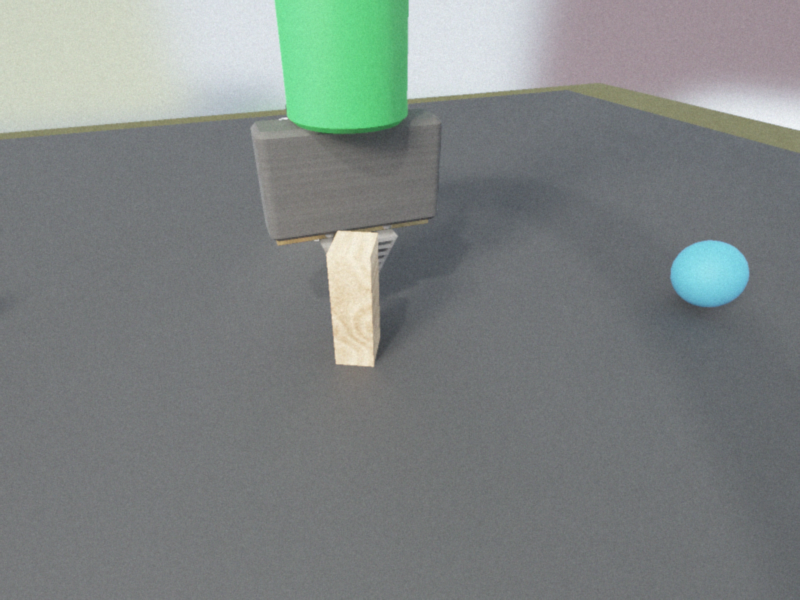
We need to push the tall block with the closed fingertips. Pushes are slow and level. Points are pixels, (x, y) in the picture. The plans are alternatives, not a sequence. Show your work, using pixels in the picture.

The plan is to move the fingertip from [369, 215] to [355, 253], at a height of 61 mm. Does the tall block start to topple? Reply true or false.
Center of mass: [356, 300]
The push is 61 mm up, and the edge of the base is 13 mm past the center of mass.
Tipping takes table friction over about 0.2, and most tables have more.
Answer: true

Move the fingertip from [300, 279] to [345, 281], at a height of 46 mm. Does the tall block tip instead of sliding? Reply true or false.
Center of mass: [356, 300]
The push is 46 mm up, and the edge of the base is 11 mm past the center of mass.
Tipping takes table friction over about 0.2, and most tables have more.
Answer: true
